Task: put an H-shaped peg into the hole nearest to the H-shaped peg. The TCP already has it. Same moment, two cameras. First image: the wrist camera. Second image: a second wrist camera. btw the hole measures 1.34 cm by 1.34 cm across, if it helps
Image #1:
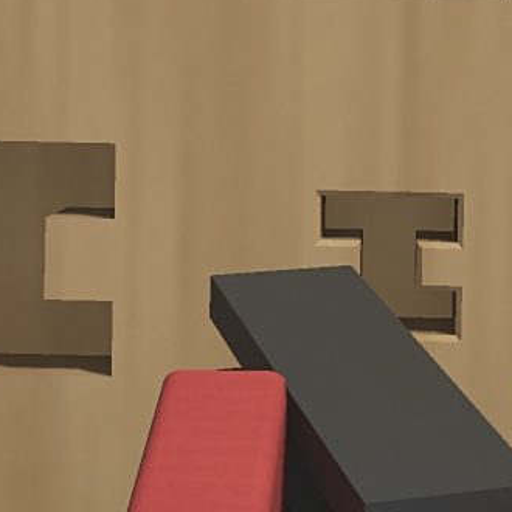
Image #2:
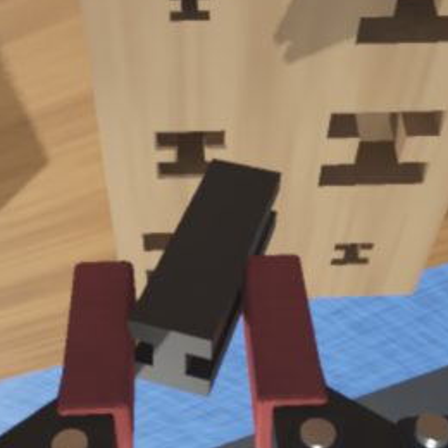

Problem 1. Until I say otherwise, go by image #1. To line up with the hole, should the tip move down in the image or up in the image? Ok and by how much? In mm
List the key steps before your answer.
Tip at (278, 337), hole at (388, 266)
Gap along the axis ≈ 13.8 mm
Pushed straight in, it lands at (288, 316)
Its miss has a component of 50.3 px down in the image
Scale that way ≈ 10.27 px/mm
Offset = 50.3 / 10.27 = 4.9 mm
=> 4.9 mm up
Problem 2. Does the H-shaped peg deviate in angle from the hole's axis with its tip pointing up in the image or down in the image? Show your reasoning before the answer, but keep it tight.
Tip at (278, 337)
30 mm back along its center line: (388, 491)
If it were straight, that would be at (252, 399)
The difference has a component of 99.4 px down in the image
At about 13.36 px/mm, that's 99.4 / 13.36 = 7.4 mm
Its back end leans asin(7.4 / 30) = 14° that way, so its tip points up in the image
=> Up
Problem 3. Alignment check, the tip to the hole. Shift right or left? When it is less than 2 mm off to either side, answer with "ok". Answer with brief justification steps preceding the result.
Tip at (278, 337), hole at (388, 266)
Gap along the axis ≈ 13.8 mm
Pushed straight in, it lands at (288, 316)
Its miss has a component of 99.9 px left
Scale that way ≈ 10.28 px/mm
Offset = 99.9 / 10.28 = 9.7 mm
=> Right
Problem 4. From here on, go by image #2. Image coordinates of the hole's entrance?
(191, 155)
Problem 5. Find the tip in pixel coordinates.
(244, 193)
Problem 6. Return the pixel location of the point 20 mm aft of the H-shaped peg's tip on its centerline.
(213, 261)
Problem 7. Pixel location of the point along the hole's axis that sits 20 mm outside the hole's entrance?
(194, 237)
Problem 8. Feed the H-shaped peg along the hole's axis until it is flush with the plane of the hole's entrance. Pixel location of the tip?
(240, 137)
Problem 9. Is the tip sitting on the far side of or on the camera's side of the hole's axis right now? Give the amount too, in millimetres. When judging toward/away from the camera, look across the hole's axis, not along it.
4.5 mm to the camera's side
